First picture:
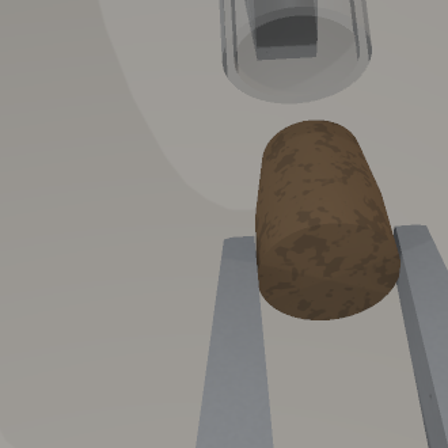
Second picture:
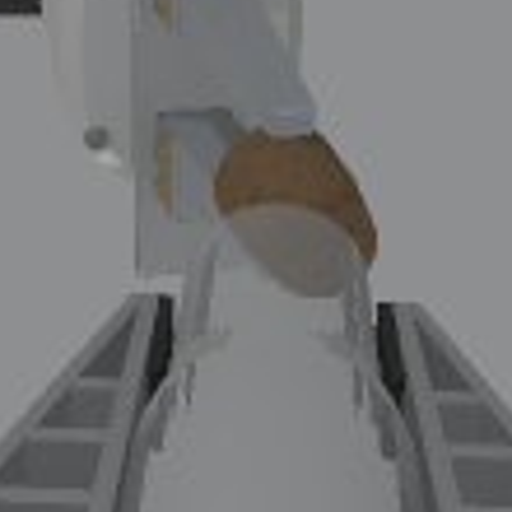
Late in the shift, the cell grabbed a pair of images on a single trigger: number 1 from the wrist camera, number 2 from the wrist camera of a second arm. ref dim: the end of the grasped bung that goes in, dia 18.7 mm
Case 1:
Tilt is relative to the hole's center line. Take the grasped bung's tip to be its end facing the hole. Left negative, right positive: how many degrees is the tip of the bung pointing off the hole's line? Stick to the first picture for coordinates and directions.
-2°

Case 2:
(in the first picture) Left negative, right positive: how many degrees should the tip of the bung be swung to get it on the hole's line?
2°

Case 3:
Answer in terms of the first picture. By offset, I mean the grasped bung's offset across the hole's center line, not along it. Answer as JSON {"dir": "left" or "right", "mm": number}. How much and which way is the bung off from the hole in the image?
{"dir": "right", "mm": 0.9}

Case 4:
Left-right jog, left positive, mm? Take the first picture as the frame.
0.9 mm

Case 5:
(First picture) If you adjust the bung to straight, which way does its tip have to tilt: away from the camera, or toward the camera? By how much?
Toward the camera, 16 degrees

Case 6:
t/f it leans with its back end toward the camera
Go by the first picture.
true

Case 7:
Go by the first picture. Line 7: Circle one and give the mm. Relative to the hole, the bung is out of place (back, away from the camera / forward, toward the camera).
Back, away from the camera, 6.5 mm

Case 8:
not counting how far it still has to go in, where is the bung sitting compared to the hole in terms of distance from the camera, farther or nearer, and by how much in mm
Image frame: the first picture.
farther, 6.5 mm
